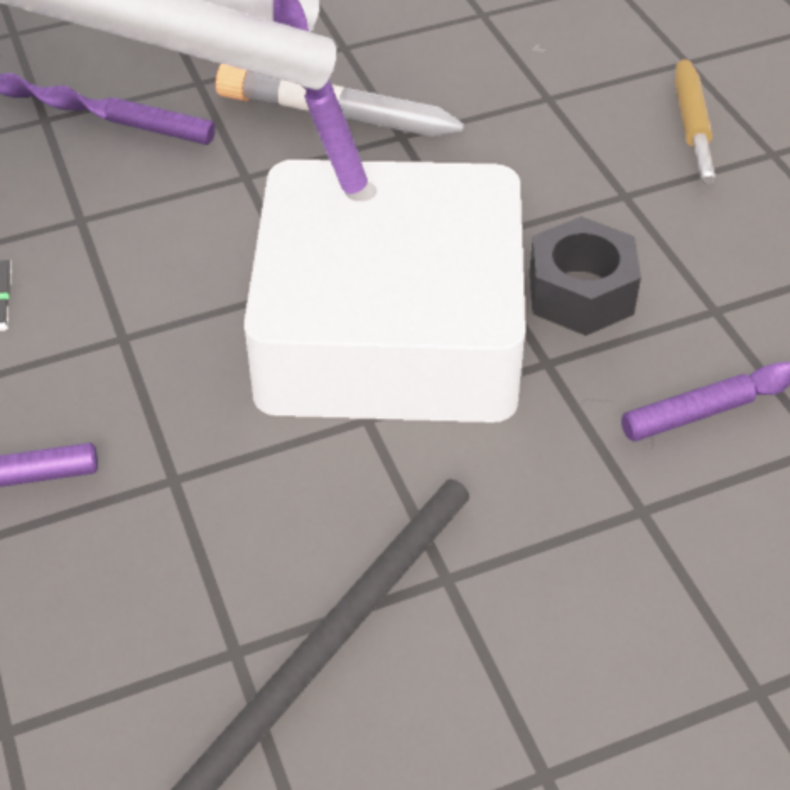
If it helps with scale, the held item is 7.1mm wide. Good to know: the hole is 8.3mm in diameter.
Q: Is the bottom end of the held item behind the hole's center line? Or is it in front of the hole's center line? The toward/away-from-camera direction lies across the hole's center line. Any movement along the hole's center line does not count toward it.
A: in front
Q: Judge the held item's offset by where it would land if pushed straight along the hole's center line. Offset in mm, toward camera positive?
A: 1.1 mm
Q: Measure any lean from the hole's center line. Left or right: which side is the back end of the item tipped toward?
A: Left
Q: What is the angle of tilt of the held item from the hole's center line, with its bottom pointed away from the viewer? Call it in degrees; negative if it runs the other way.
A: 7
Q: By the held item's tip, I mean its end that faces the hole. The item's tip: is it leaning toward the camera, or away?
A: away
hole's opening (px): [360, 191]
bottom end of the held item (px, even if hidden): [354, 184]
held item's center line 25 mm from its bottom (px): [327, 114]
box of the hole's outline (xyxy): [344, 180, 377, 202]
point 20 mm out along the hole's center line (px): [359, 127]
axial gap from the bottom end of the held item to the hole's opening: 3.1 mm
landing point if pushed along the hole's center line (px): [355, 194]
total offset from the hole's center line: 1.8 mm
